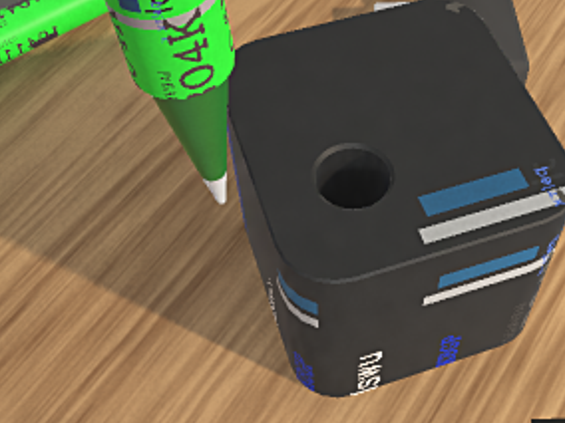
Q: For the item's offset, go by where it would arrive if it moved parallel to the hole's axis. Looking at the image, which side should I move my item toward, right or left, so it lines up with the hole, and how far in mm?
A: Right, 25 mm

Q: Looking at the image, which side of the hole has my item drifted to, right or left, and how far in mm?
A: Left, 25 mm

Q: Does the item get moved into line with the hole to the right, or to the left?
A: right

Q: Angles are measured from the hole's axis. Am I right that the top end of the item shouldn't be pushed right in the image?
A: No

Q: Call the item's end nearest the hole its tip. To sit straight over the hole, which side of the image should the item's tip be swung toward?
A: Left

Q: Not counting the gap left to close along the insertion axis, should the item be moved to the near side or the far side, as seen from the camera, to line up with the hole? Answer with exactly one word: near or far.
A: far

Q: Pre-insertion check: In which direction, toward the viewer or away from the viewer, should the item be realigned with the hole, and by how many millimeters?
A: Away from the viewer, 17 mm

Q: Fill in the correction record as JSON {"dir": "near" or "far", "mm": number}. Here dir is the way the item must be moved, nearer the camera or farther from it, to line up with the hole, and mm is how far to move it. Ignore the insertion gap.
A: {"dir": "far", "mm": 17}
